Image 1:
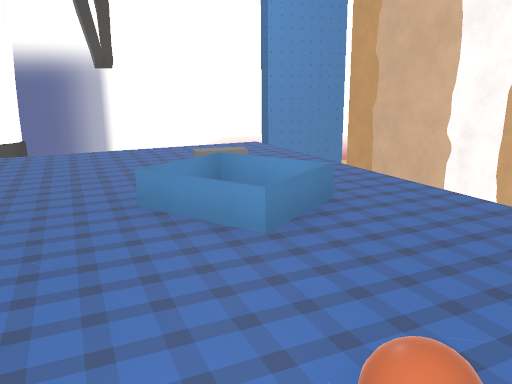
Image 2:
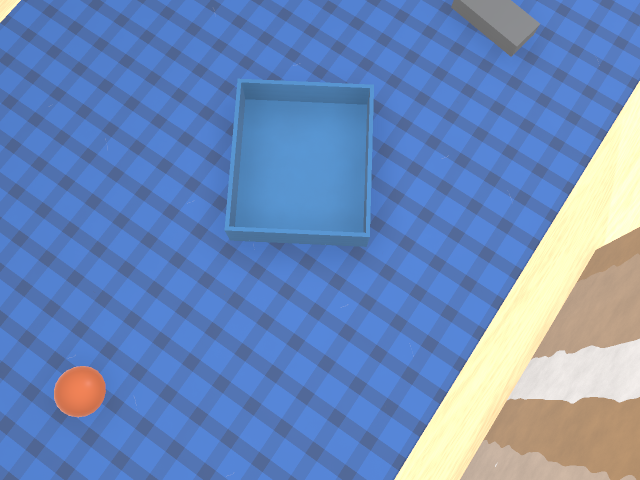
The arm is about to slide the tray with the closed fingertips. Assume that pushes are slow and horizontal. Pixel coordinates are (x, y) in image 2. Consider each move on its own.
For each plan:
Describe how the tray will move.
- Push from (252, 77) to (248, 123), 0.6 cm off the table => It slides, and turns counterclockwise by about 15° (seen from above).
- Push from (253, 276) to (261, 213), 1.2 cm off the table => It slides, and turns clockwise by about 15° (seen from above).
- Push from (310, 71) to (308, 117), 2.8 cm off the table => It slides along with almost no turn.
